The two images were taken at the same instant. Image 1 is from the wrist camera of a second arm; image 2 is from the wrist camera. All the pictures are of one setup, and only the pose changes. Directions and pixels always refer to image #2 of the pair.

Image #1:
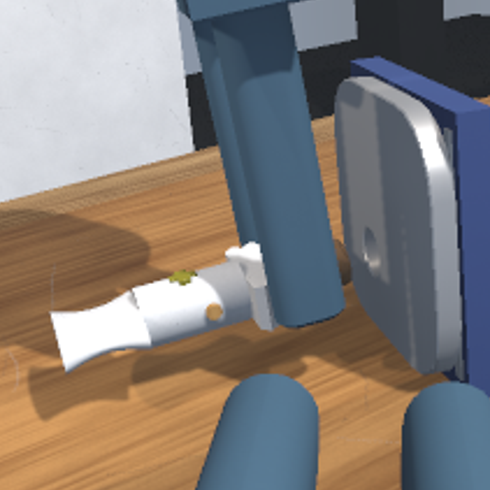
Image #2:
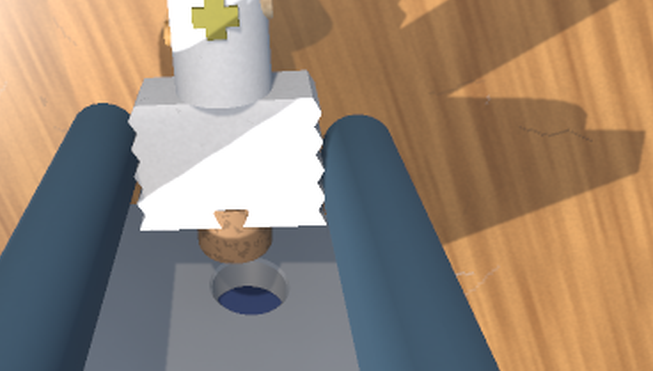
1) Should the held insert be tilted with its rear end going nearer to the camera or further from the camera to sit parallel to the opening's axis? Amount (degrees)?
4° nearer

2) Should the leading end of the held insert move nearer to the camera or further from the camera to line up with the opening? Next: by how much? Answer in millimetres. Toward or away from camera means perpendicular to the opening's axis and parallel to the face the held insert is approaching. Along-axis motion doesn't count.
0.1 mm nearer

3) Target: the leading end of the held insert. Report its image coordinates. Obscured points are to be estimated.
[235, 241]

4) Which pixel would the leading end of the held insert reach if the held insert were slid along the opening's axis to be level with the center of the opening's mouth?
[235, 283]

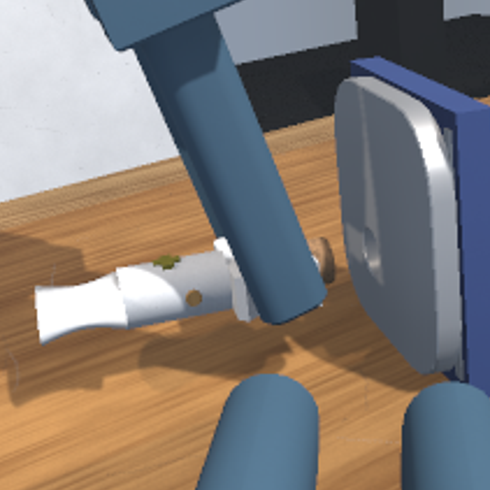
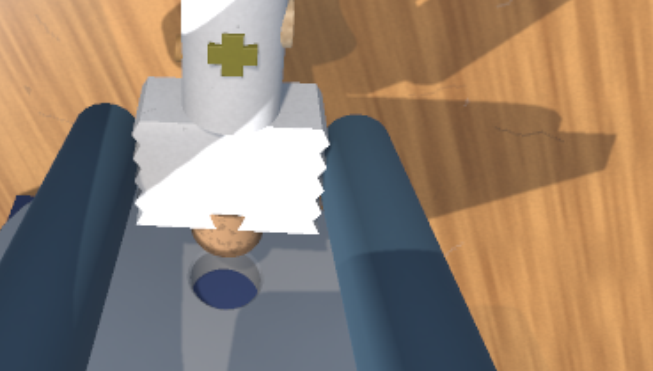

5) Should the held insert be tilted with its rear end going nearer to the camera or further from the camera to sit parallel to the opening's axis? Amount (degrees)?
0°

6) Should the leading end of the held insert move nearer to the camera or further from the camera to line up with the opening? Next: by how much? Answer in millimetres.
0.0 mm

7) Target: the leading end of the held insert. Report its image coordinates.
[226, 229]

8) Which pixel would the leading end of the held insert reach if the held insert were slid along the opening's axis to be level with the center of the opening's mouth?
[225, 276]

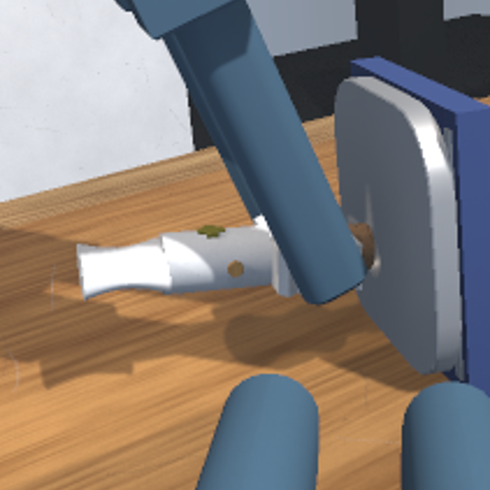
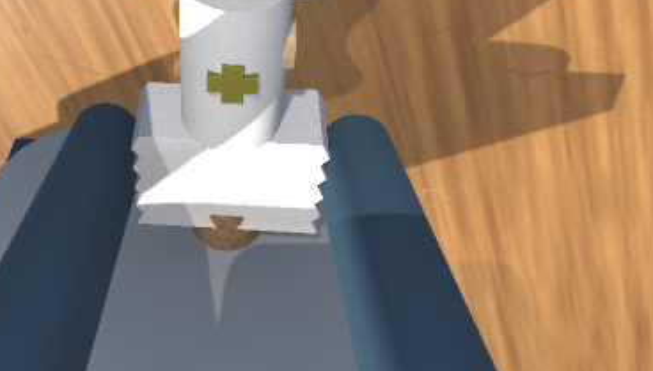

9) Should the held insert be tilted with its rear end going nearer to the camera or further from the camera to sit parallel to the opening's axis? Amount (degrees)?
6° further

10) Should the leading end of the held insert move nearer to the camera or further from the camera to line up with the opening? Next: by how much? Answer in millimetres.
1.7 mm further

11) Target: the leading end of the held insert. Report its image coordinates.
[226, 220]

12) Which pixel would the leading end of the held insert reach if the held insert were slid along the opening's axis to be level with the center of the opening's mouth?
[226, 222]
